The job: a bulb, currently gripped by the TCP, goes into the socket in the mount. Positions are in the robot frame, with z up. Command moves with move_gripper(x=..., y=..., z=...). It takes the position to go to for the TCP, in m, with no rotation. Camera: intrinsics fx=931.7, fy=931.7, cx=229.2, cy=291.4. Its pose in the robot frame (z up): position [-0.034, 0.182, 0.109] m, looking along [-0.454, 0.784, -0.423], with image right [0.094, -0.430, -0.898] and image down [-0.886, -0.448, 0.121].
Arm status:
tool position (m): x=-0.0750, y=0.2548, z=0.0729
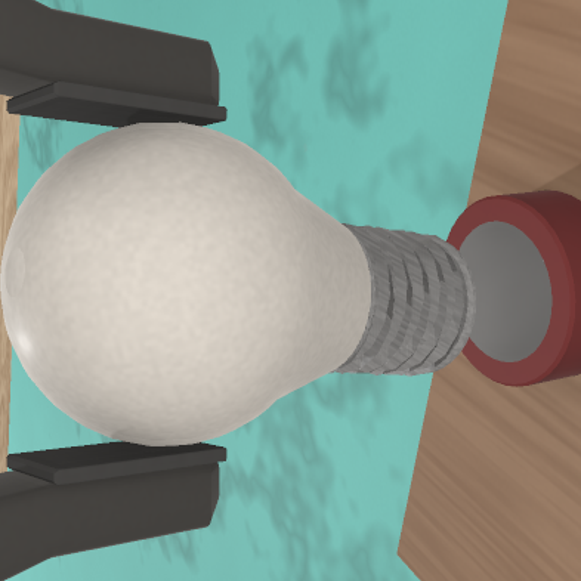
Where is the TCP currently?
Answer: x=-0.0750, y=0.2548, z=0.0729

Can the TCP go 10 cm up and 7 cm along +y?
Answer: move_gripper(x=-0.0750, y=0.3248, z=0.1729)
